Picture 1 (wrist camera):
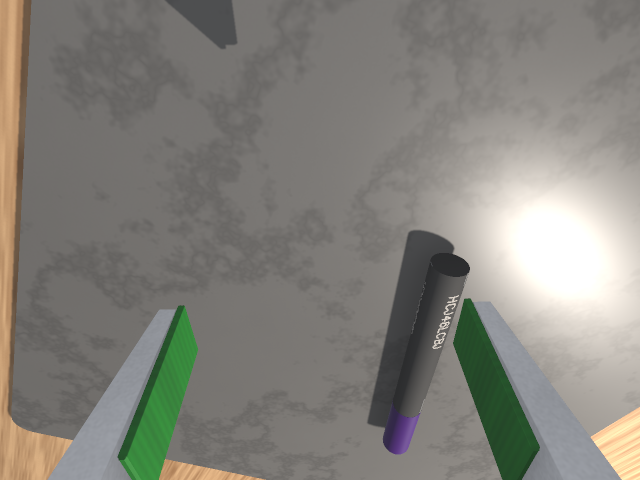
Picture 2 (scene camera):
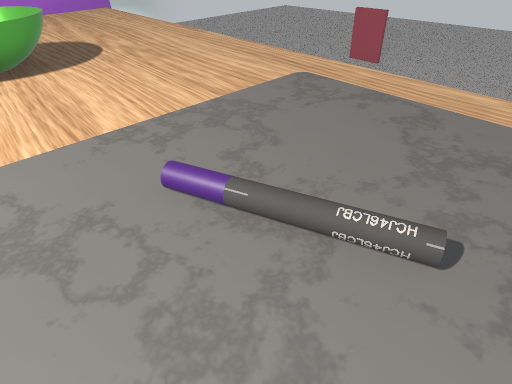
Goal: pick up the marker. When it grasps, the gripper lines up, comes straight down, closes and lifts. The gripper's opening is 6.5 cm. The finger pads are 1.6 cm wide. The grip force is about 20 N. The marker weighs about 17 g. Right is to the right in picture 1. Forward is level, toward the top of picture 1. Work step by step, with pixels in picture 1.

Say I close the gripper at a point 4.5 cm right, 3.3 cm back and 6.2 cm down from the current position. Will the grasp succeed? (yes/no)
Open fingertips: (349, 269) and (503, 265)
Their height above the table: 0.6 cm
Way in: clear.
The fingers overlap it by 1.0 cm from their tips.
Width at the pads: 1.5 cm
Once gripped, the pads press on it head-on.
Weight: about 17 g
Center of mass: (417, 370), 6.6 cm horizontally from the middle of where it's gripped
The pads can hold that.
Answer: yes
